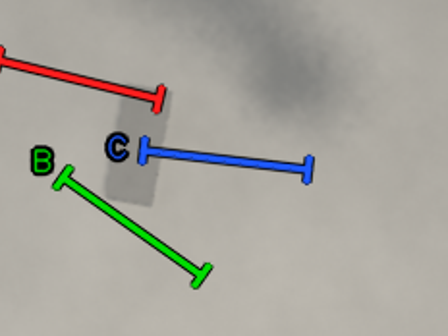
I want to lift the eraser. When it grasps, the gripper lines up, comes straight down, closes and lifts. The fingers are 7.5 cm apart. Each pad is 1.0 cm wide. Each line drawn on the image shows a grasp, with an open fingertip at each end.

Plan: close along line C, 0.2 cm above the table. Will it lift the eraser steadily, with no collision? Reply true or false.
false
